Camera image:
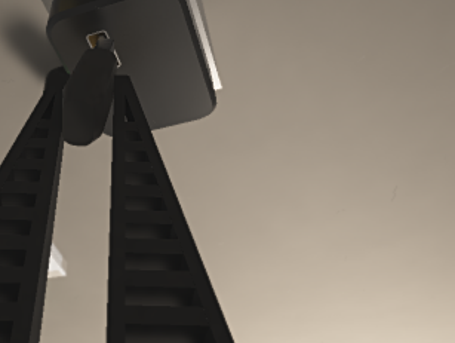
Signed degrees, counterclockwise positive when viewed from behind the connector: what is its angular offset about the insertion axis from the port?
-22

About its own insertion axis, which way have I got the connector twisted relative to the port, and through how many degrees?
Clockwise, through 22 degrees.

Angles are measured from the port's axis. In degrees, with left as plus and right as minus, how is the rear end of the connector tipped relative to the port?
+7°

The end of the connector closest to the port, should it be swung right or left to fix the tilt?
It should be swung left.

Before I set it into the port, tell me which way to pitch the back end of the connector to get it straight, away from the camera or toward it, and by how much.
Away from the camera by 16°

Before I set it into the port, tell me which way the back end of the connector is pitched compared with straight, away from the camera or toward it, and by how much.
Toward the camera by 16°
